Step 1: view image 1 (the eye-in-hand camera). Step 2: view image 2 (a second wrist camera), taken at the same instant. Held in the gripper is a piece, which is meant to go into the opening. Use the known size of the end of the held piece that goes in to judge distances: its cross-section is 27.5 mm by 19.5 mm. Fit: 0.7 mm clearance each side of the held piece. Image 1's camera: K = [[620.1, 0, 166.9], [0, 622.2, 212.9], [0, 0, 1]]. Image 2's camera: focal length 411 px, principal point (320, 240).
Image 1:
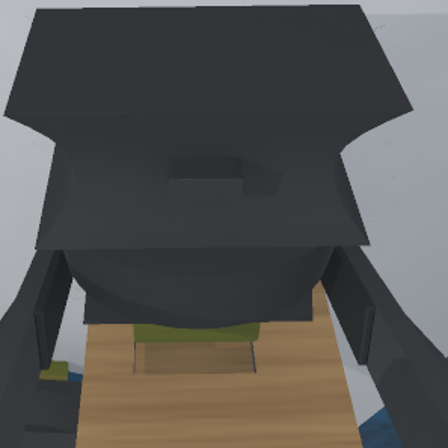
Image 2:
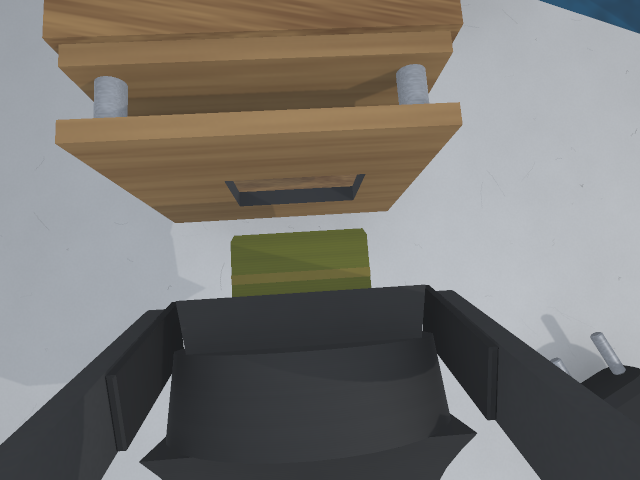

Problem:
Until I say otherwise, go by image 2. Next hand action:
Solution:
It's lined up and straight, so slide it straight in.
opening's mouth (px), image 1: (193, 336)
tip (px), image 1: (194, 308)
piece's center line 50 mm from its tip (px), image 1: (199, 137)
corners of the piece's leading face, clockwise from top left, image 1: (139, 279), (245, 277), (254, 341), (137, 343)
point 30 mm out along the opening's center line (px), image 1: (196, 254)
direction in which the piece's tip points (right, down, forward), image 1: [0.01, 0.72, 0.69]
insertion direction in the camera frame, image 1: [0.01, 0.72, 0.69]
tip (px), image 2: (299, 239)
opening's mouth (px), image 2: (296, 191)
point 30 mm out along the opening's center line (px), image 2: (304, 324)
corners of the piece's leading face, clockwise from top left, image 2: (234, 235), (362, 228), (351, 242), (246, 248)
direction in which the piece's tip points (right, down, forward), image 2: [-0.07, -0.98, 0.16]
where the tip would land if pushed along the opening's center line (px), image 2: (296, 191)
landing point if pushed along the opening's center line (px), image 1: (193, 336)
